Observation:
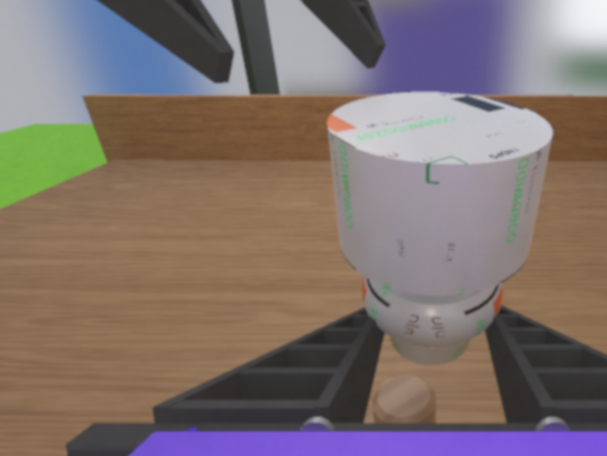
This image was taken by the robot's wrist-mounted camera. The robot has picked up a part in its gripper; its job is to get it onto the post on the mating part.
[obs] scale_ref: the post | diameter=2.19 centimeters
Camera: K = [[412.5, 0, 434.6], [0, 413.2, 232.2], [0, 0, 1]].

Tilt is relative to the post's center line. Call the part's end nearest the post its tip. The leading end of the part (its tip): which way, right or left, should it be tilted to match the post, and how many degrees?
Right, 2°
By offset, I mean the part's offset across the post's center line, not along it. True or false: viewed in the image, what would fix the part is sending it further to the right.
False
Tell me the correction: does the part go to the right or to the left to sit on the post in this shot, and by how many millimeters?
To the left, 9.6 millimeters
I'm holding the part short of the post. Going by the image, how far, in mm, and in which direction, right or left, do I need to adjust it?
9.6 mm, left
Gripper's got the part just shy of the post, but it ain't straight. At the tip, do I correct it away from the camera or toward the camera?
Toward
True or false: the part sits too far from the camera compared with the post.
True
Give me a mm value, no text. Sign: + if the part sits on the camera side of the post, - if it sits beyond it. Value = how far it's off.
-7.5
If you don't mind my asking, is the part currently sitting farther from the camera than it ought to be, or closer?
farther
